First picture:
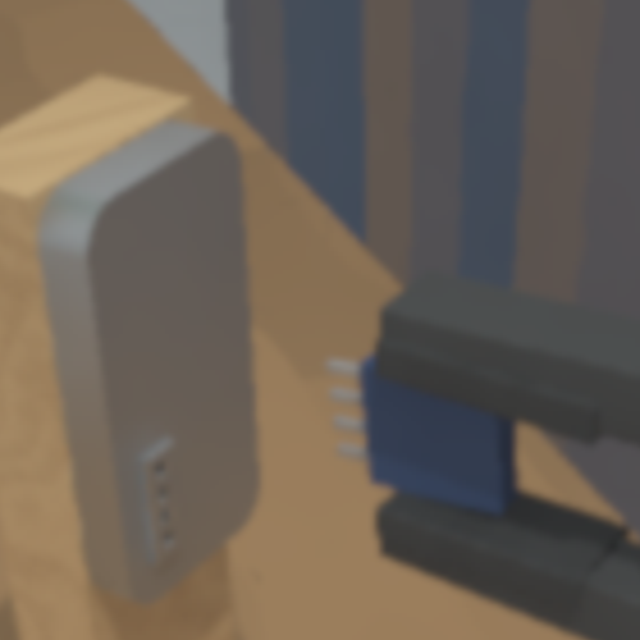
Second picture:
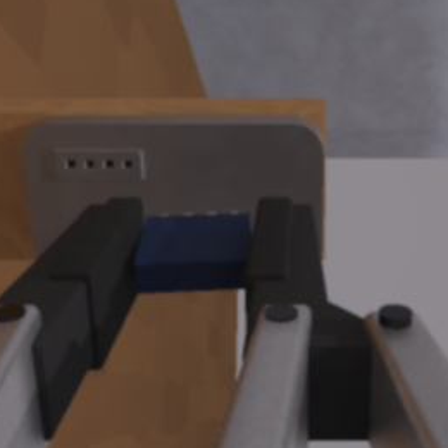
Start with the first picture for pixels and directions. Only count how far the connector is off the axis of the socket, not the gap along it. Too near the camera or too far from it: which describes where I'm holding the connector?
Too near the camera.
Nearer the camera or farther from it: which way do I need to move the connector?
Farther from it.
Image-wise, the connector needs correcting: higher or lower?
Lower
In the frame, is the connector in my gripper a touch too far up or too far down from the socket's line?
up
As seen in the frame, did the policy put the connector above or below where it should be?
Above
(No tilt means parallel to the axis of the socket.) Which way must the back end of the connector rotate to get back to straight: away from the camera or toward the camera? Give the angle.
Away from the camera, 3°
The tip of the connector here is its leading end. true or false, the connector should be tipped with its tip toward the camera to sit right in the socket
true
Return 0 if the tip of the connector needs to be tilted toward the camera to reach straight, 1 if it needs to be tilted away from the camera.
0
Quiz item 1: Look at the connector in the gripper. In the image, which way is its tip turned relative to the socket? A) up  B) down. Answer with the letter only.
B
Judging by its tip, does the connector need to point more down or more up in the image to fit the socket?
up
